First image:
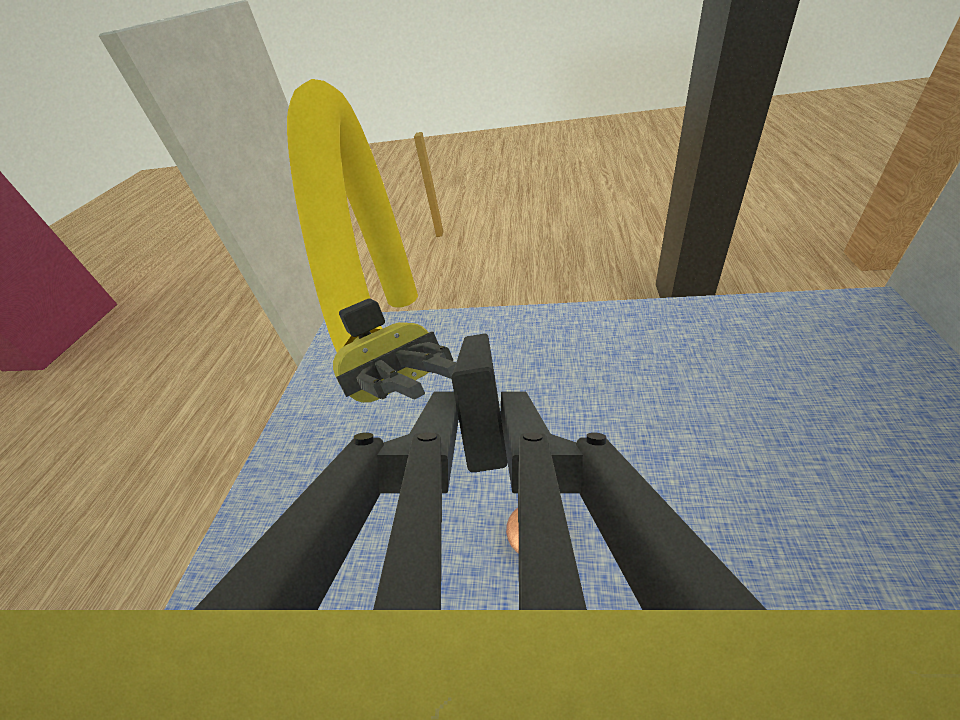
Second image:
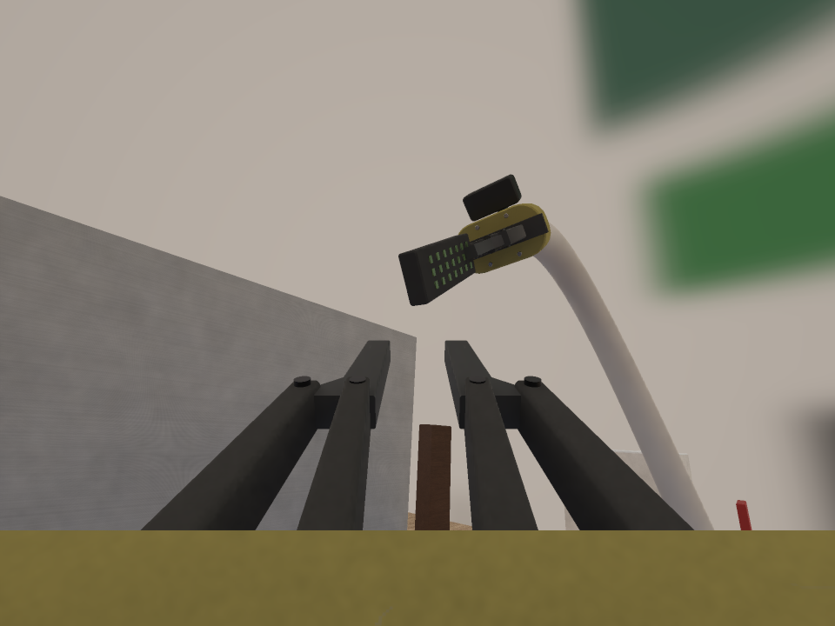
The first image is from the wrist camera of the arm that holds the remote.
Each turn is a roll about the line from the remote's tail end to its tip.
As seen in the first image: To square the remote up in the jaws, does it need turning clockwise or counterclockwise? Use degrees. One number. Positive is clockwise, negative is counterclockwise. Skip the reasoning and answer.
9

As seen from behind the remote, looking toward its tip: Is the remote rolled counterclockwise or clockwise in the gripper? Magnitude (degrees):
counterclockwise, 9°
